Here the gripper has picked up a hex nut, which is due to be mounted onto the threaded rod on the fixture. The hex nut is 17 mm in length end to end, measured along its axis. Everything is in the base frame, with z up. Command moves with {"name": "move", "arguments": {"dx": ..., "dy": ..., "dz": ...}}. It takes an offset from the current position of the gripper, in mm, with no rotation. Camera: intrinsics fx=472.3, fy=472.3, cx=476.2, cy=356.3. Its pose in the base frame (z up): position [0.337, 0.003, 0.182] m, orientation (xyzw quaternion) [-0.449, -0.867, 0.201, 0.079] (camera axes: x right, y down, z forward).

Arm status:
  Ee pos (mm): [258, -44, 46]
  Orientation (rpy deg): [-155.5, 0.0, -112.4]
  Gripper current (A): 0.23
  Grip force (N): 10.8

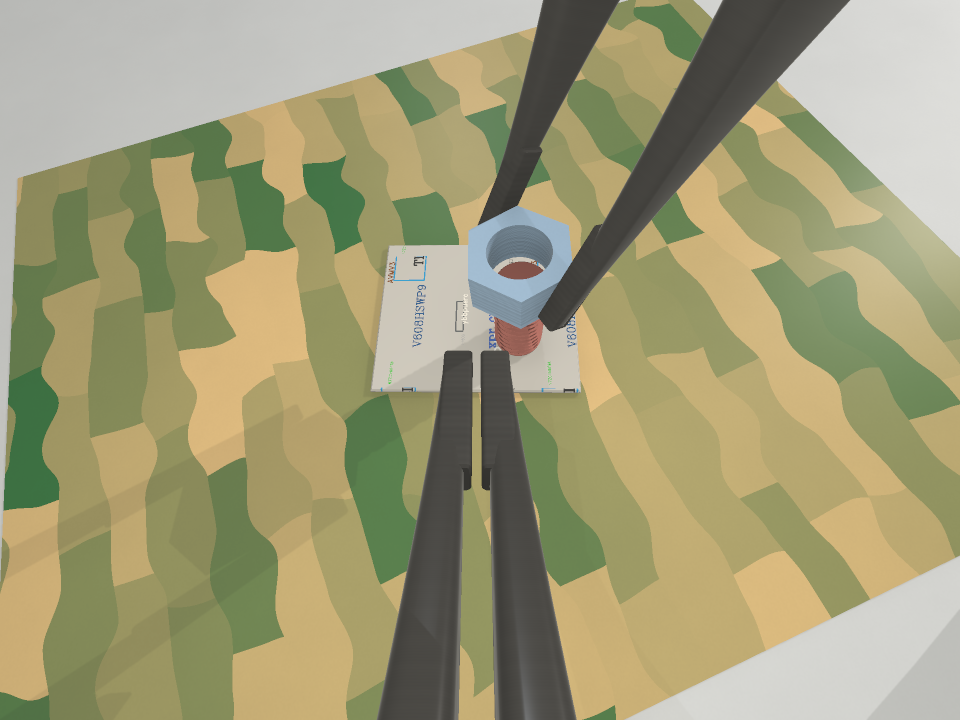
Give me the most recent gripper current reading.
0.23 A
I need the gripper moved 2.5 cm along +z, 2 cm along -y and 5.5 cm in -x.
{"name": "move", "arguments": {"dx": -55, "dy": -20, "dz": 25}}
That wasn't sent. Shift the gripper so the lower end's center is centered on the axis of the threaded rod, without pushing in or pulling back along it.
{"name": "move", "arguments": {"dx": -1, "dy": 1, "dz": 0}}
